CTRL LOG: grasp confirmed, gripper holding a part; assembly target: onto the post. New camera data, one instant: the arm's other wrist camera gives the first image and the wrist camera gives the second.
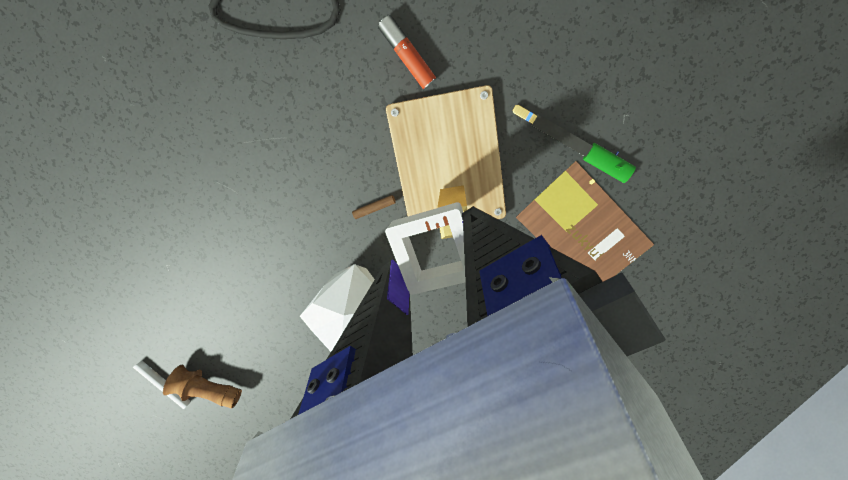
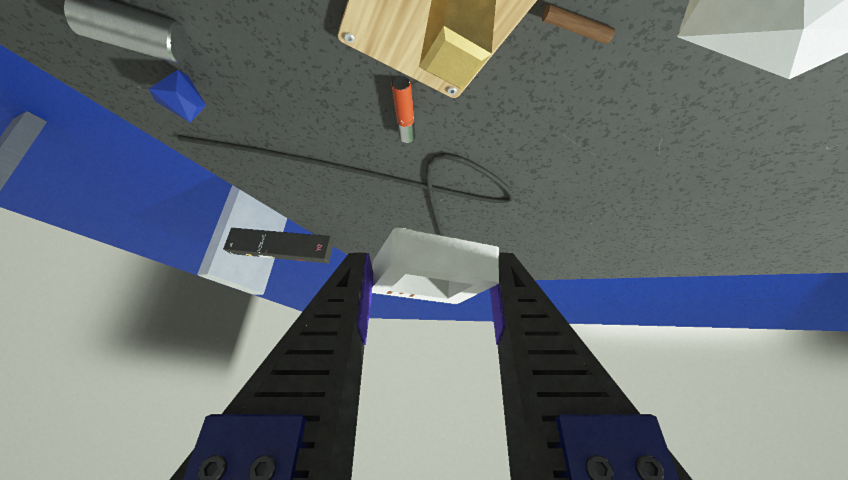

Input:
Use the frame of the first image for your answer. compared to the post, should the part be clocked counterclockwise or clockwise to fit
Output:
clockwise
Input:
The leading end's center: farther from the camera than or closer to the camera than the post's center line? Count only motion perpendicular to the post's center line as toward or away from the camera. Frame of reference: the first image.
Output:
closer
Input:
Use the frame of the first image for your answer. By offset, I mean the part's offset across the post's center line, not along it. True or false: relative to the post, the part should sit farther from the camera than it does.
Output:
True
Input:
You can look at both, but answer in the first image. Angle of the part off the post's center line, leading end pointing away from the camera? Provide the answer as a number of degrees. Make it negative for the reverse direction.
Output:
-1.6
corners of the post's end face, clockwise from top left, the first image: [441, 214], [463, 211], [467, 232], [444, 236]
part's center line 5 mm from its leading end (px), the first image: [434, 249]
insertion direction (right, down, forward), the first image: [0.06, -0.35, 0.94]
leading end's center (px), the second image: [431, 254]
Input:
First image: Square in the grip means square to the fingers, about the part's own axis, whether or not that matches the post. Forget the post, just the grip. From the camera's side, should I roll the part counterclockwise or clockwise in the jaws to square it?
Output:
counterclockwise
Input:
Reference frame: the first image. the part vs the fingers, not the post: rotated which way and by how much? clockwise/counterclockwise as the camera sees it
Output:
clockwise, 19.2°
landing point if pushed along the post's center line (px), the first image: [440, 207]
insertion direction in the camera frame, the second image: [0.12, -0.91, 0.38]
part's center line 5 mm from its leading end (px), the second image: [430, 271]
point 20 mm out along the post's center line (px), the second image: [446, 116]
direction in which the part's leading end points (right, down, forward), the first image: [0.12, -0.37, 0.92]
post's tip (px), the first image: [454, 223]
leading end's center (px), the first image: [435, 244]
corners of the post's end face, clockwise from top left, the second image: [445, 40], [481, 60], [459, 87], [426, 70]
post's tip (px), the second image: [453, 65]
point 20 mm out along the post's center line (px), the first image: [454, 235]
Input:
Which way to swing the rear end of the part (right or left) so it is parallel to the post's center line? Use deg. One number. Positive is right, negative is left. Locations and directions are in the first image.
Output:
+3.8
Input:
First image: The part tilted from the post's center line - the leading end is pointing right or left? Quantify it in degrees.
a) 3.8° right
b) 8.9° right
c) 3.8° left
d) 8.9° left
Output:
a
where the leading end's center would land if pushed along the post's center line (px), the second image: [452, 95]
